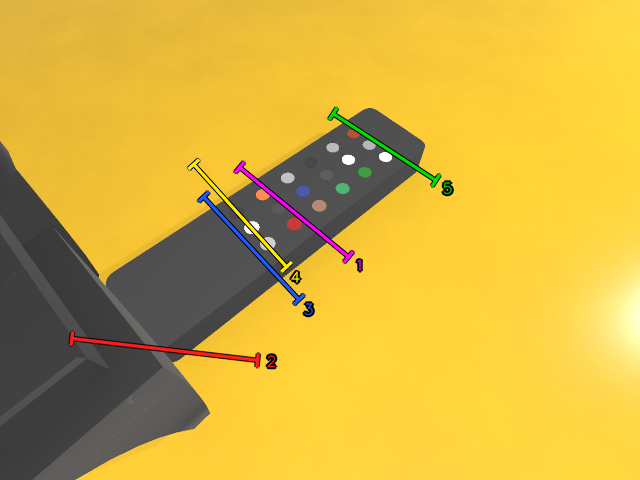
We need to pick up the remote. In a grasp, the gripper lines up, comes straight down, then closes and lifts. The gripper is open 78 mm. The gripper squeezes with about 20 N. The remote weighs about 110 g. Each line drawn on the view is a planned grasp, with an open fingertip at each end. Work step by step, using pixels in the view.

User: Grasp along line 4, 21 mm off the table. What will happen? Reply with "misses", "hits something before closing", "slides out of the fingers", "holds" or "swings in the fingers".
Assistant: Open fingertips: (193, 164) and (286, 266)
Way in: clear.
Between the pads: nothing. They close 2 mm short of it.
Answer: misses
